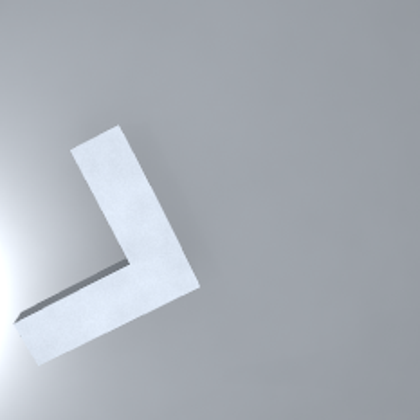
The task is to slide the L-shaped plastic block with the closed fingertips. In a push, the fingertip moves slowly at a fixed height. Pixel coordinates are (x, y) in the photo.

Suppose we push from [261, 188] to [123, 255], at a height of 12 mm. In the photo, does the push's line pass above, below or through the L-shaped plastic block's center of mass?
Through it

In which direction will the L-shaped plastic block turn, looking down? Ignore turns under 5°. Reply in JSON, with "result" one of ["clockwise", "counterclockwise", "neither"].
{"result": "neither"}
